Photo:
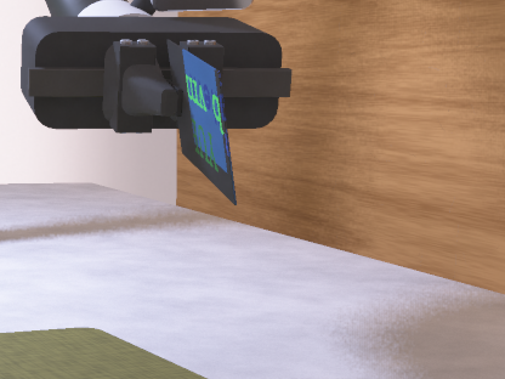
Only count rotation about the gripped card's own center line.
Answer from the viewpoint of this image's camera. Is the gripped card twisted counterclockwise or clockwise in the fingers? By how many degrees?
Counterclockwise, 10.7°
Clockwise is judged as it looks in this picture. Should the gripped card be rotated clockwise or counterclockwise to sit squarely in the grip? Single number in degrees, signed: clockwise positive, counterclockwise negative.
10.7
